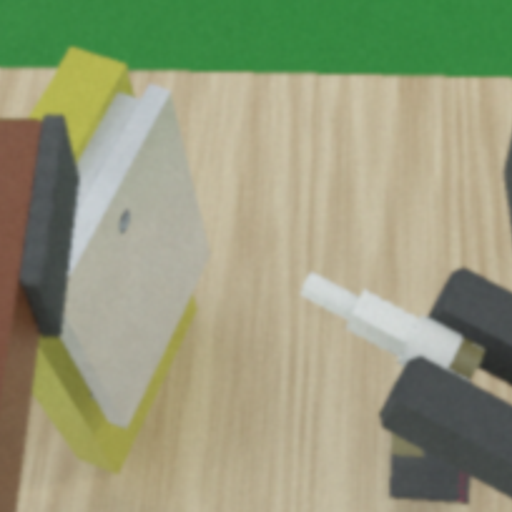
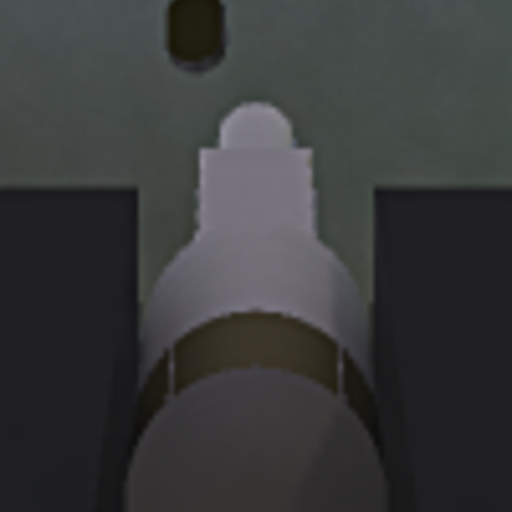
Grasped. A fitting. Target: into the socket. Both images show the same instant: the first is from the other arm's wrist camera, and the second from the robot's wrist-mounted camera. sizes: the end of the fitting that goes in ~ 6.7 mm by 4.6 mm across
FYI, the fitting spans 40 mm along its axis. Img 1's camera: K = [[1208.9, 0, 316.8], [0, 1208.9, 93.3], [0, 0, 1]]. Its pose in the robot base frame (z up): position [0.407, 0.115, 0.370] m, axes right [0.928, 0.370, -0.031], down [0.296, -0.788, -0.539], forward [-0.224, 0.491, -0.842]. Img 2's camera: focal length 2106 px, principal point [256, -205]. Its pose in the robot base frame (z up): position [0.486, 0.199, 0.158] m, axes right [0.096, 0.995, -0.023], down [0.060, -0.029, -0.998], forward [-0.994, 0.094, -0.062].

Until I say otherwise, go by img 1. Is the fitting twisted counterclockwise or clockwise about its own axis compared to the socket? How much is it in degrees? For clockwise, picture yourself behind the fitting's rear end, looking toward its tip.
clockwise, 1°
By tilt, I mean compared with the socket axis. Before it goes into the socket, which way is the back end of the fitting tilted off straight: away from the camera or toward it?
The back end is tilted 6° away from the camera.
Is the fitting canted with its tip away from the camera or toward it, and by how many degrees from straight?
Tip toward the camera, 6°
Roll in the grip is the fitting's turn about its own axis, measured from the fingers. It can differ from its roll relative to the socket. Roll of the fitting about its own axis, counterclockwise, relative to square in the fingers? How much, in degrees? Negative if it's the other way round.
0
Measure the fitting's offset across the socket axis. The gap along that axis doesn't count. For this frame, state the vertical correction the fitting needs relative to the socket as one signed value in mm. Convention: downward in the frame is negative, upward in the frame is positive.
-0.7 mm
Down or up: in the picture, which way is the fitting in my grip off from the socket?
up
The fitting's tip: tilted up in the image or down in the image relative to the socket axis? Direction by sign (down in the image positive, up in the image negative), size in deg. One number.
-8
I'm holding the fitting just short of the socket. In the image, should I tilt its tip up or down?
Down
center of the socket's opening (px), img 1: [124, 221]
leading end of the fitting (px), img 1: [306, 283]
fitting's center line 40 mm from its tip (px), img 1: [472, 372]
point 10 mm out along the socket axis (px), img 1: [164, 235]
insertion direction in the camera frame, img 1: [-0.93, -0.30, 0.22]
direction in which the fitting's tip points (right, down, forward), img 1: [-0.88, -0.45, 0.14]
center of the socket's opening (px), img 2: [196, 31]
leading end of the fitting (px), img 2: [256, 152]
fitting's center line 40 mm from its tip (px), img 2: [256, 503]
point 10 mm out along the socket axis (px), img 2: [205, 53]
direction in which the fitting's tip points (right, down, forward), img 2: [0.00, -0.21, 0.98]
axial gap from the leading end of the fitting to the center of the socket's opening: 43.6 mm
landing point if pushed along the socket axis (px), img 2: [205, 31]
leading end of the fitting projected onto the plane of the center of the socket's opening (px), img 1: [126, 218]
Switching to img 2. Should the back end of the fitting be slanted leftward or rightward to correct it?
It should be slanted rightward.
